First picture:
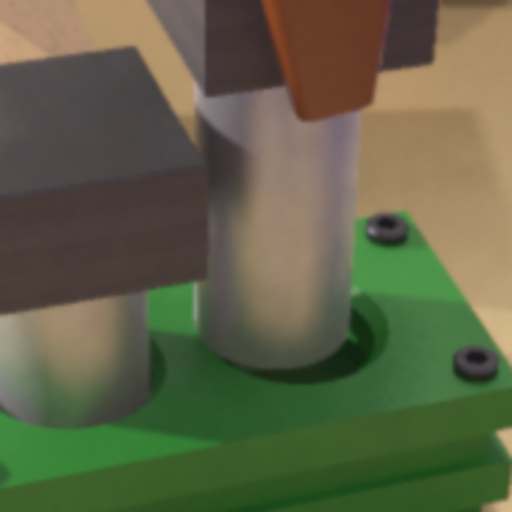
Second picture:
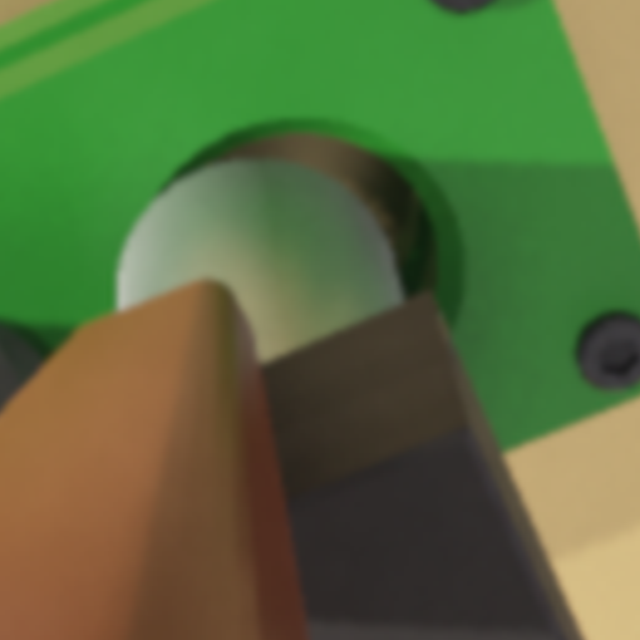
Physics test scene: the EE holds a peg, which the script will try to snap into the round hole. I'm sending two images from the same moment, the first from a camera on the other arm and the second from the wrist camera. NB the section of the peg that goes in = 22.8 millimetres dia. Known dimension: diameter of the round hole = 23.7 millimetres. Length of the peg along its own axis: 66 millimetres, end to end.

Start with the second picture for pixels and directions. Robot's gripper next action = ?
Shift the peg 4 mm right. Then slide it straight in.
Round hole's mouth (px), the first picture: [296, 326]
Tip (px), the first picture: [272, 321]
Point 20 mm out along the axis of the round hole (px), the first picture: [300, 210]
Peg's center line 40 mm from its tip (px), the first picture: [278, 76]
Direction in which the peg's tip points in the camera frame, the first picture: [-0.07, 0.68, 0.73]
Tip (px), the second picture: [256, 291]
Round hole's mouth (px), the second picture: [299, 280]
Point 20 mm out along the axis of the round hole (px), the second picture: [316, 386]
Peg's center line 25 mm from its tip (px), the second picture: [272, 430]
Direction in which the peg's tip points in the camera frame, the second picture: [-0.06, -0.52, 0.85]
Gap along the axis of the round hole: 1 mm
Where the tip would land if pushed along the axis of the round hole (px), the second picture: [256, 287]
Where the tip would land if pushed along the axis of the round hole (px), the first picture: [271, 327]
